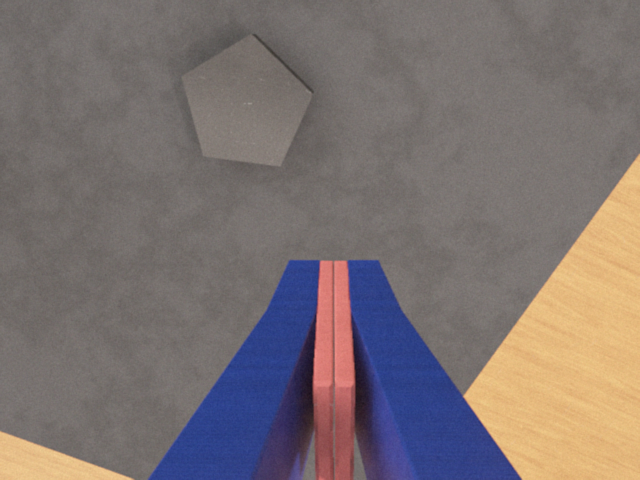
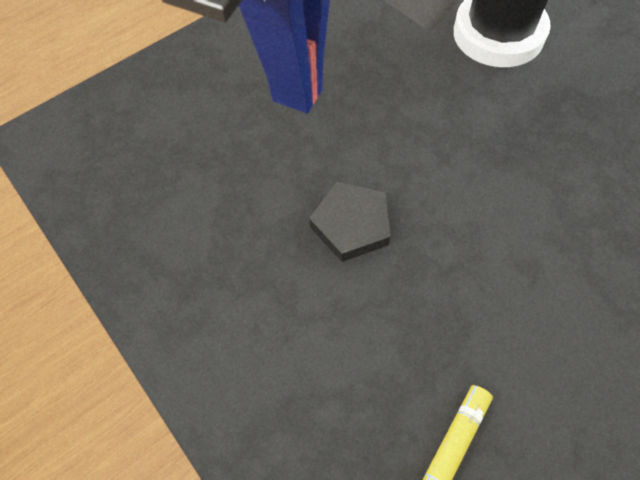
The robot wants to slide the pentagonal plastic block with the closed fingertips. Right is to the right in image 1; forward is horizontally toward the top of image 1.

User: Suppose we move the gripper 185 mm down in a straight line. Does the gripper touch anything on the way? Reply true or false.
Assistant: false
